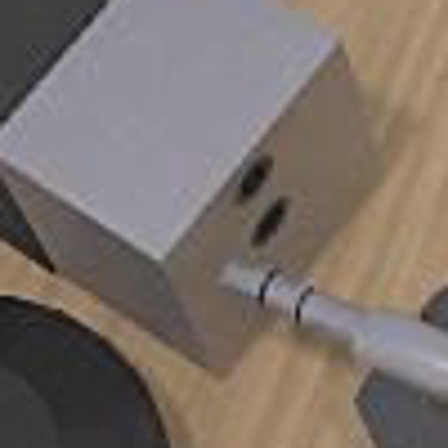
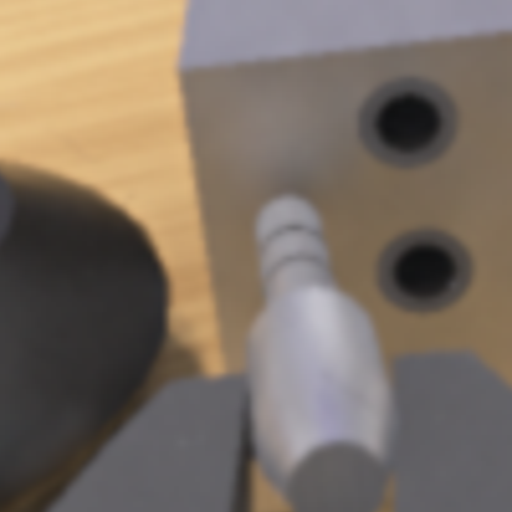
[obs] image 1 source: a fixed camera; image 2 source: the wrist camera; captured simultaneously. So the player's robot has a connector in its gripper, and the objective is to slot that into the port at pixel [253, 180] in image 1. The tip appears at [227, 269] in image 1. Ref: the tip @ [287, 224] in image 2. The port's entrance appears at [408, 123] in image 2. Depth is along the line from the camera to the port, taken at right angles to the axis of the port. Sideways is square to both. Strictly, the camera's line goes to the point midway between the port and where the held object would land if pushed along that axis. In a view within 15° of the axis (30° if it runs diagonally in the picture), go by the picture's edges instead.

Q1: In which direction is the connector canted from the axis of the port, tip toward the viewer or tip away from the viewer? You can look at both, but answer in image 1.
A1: away

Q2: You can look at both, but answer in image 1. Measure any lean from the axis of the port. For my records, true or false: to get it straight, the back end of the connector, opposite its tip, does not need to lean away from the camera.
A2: False

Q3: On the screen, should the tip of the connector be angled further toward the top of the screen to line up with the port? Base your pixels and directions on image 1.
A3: Yes

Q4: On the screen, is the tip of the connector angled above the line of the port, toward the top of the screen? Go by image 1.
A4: No

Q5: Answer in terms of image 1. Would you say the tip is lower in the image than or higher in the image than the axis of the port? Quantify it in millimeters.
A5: 15 mm lower
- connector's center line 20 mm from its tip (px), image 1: [323, 312]
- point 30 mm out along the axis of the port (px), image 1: [395, 270]
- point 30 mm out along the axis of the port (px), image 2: [428, 288]
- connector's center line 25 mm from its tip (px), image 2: [306, 325]
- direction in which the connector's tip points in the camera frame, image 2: [-0.16, -0.15, 0.97]
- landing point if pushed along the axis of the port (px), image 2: [287, 208]
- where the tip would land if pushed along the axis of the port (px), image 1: [213, 260]
